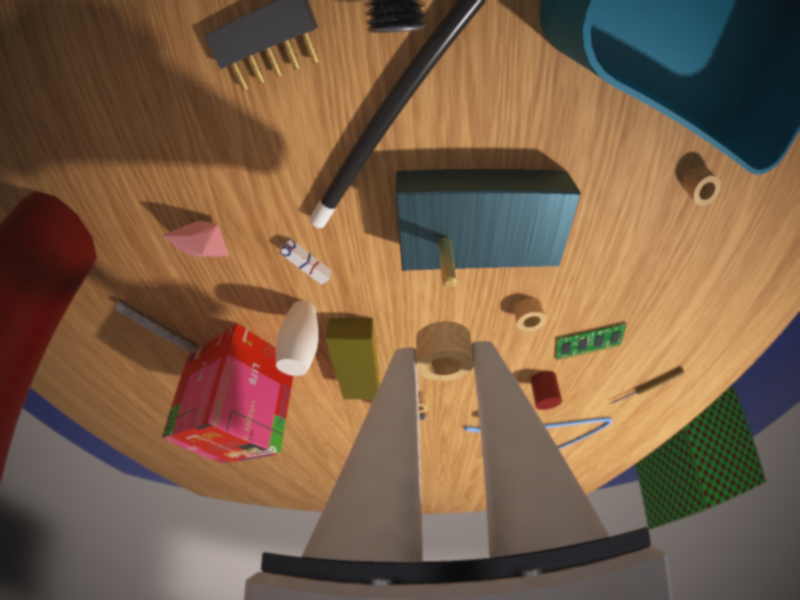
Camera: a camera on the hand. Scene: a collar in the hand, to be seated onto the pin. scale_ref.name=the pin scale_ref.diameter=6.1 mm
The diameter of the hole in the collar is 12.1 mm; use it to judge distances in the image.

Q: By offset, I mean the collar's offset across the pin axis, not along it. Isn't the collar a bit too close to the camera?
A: Yes

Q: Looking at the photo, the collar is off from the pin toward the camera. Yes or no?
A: Yes

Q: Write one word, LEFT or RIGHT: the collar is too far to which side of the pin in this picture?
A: LEFT

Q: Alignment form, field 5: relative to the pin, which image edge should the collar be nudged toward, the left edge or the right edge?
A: Right edge
